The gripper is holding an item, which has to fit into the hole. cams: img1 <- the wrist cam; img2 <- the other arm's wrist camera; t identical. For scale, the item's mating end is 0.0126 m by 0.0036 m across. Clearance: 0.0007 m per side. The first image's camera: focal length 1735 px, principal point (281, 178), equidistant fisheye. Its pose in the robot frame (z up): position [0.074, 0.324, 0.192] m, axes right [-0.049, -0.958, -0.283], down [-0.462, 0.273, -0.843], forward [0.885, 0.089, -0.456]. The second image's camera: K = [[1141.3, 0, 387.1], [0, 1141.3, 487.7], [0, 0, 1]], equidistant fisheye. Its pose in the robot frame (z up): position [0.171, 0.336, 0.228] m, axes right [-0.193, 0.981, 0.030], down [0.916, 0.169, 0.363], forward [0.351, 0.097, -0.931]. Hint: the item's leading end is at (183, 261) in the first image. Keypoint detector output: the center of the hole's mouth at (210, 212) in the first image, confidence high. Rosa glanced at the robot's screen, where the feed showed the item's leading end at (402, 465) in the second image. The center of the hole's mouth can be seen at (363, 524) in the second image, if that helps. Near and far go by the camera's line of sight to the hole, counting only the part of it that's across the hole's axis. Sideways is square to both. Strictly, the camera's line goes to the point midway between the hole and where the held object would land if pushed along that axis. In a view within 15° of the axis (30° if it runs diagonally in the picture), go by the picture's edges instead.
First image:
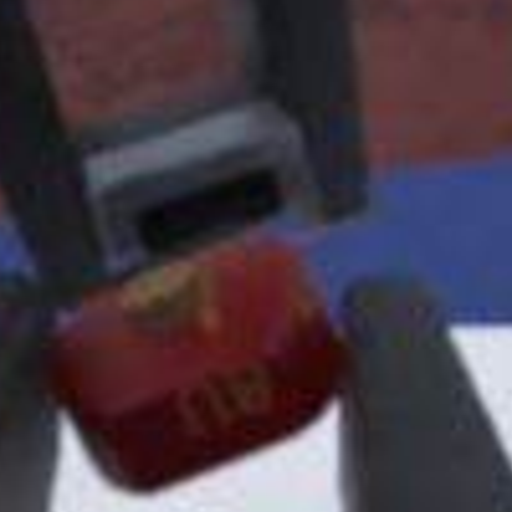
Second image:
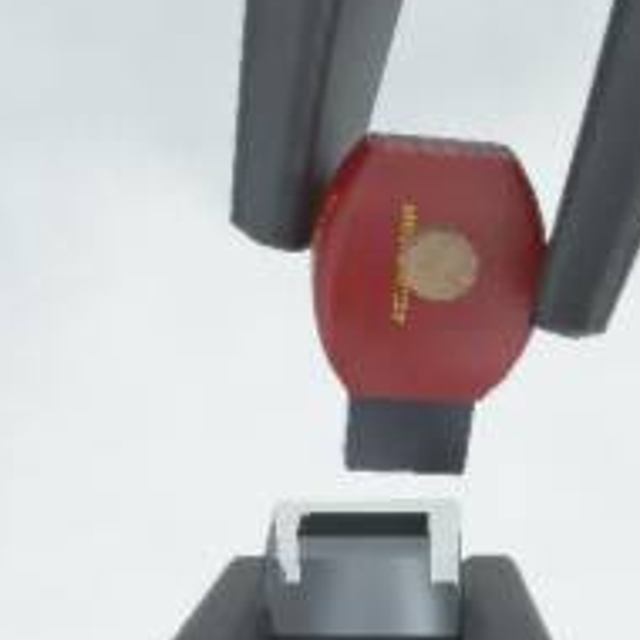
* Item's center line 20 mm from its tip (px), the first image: (195, 350)
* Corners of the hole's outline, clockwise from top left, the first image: (131, 211), (273, 164), (287, 213), (147, 260)
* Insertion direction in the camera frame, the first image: [-0.22, -0.27, 0.94]
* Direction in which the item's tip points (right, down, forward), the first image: [-0.10, -0.31, 0.95]
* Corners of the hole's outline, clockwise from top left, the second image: (300, 512), (430, 511), (430, 536), (295, 537)
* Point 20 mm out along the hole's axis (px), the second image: (356, 349)
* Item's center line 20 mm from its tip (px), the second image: (424, 284)
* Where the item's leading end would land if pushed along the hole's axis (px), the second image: (403, 516)
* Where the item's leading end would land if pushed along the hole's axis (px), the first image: (172, 241)
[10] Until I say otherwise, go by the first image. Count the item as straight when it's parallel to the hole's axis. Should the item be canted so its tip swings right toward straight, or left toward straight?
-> Left
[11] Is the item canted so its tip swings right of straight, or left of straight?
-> Right
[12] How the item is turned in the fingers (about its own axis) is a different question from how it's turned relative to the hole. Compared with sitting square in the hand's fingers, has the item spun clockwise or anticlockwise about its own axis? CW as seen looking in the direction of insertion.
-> Anticlockwise
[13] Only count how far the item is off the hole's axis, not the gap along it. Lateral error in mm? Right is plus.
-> -4 mm
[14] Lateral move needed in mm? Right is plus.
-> 4 mm
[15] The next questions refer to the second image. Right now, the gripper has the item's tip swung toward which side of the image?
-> Left
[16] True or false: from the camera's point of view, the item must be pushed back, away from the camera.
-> False
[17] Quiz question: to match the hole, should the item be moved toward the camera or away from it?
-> Toward it
